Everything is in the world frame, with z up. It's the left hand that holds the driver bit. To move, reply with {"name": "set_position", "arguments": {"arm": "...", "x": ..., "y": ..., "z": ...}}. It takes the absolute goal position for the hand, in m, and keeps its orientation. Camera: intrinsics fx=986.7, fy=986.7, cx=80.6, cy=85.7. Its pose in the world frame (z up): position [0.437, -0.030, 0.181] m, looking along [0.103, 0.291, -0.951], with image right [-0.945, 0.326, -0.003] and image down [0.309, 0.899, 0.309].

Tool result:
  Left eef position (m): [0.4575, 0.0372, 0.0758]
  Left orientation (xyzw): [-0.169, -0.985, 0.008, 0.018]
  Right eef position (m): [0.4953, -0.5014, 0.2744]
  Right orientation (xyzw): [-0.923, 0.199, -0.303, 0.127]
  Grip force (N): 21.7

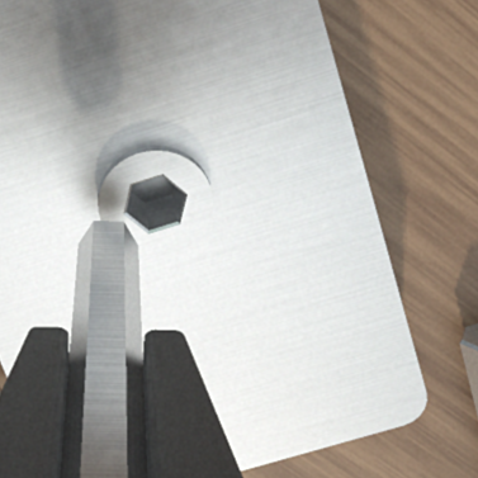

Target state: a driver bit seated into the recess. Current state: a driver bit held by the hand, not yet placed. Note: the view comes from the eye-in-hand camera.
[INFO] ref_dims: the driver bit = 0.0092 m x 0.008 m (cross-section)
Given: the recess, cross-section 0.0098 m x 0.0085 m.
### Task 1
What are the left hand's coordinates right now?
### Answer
[0.4575, 0.0372, 0.0758]
